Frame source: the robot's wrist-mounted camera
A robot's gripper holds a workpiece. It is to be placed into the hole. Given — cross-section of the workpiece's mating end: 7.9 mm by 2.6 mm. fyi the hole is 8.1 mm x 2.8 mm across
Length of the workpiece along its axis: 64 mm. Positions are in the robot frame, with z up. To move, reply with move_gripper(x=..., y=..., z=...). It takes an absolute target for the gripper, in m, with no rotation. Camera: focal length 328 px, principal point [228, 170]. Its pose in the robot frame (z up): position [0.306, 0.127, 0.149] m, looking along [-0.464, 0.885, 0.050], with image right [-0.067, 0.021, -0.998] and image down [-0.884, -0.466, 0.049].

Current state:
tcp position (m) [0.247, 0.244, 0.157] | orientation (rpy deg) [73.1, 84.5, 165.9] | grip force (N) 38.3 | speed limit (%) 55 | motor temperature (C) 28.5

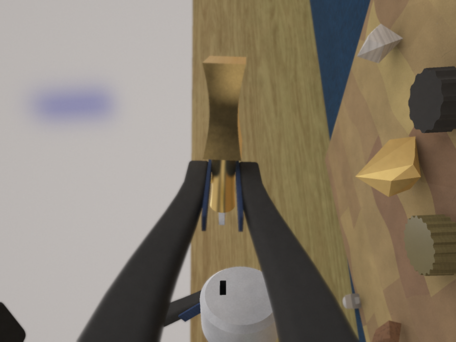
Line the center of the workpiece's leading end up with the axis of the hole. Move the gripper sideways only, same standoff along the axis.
move_gripper(x=0.247, y=0.234, z=0.157)
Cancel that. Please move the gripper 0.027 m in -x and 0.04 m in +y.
move_gripper(x=0.220, y=0.284, z=0.157)
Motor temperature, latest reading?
28.5 C
